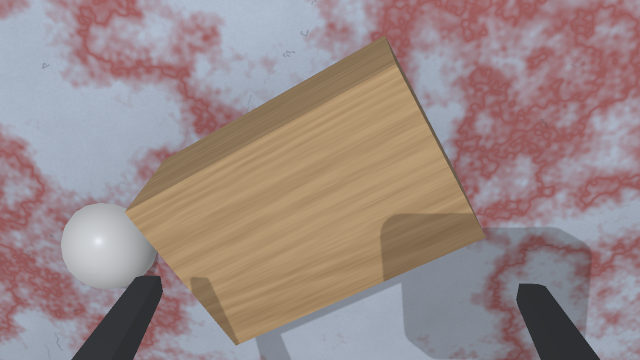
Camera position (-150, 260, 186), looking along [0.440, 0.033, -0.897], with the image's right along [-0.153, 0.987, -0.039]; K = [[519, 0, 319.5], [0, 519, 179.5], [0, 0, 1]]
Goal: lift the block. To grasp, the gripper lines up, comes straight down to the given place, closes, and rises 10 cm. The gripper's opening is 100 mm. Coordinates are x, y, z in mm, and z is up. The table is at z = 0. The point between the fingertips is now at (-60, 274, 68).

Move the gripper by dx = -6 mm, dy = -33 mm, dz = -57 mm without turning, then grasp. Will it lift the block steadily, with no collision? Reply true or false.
false

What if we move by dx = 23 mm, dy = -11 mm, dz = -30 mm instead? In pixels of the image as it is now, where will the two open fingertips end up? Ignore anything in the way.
(156, 278) and (439, 284)

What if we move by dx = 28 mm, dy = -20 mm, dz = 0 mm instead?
(95, 346) and (423, 355)

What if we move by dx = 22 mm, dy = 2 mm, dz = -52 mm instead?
(206, 247) and (463, 252)

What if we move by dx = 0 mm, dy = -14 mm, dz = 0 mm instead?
(113, 276) and (469, 284)

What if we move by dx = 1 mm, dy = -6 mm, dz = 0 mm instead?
(139, 283) and (494, 290)

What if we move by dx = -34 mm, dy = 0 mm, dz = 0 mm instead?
(164, 177) and (561, 182)
